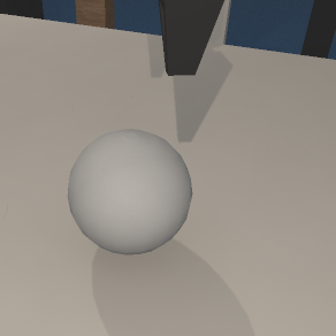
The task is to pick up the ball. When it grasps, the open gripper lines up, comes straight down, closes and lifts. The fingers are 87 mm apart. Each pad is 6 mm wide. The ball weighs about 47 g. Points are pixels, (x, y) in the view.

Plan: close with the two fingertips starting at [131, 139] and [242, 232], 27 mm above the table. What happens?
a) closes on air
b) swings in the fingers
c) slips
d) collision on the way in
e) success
c
